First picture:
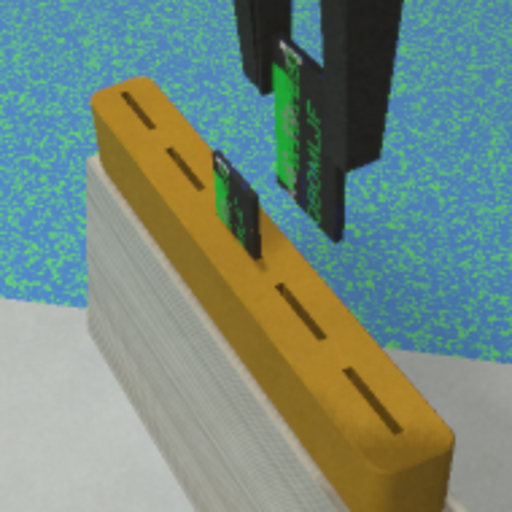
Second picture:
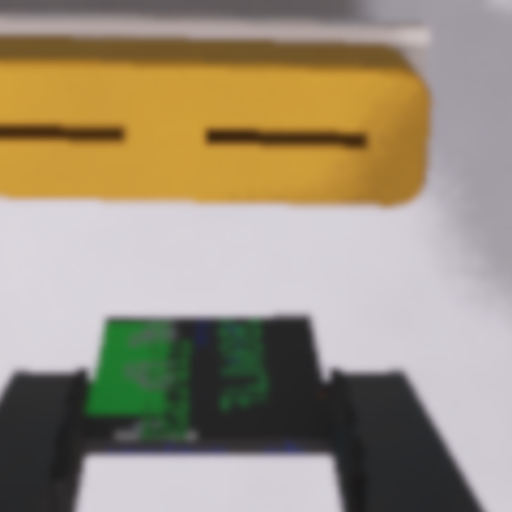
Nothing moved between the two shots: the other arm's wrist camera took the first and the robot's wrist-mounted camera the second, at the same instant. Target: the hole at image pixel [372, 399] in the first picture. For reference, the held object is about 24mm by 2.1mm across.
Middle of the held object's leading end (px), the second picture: [208, 322]
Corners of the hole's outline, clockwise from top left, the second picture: [205, 127], [369, 132], [368, 148], [204, 144]
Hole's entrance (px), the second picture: [287, 138]
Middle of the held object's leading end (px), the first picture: [309, 211]

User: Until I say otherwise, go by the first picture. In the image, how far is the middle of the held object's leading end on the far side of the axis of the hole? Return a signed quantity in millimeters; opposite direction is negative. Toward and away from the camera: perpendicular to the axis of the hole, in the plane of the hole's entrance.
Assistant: +4.8

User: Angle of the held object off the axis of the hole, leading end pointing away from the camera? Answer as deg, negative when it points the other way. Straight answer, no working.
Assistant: 0
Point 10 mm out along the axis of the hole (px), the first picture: [374, 368]
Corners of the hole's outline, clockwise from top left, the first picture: [341, 370], [351, 366], [404, 431], [394, 435]
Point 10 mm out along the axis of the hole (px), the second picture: [291, 154]
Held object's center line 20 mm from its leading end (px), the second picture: [208, 394]
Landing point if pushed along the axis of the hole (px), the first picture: [309, 385]

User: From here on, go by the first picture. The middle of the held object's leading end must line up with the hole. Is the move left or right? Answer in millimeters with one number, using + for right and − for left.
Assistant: +14.7

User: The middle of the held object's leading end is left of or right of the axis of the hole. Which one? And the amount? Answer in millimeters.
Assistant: 14.7 mm left
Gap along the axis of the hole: 48.9 mm
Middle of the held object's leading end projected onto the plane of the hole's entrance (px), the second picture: [208, 203]
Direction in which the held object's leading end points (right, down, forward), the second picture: [0.00, -0.29, 0.96]

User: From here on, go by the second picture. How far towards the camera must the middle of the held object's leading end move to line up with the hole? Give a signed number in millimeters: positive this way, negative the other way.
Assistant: +8.7
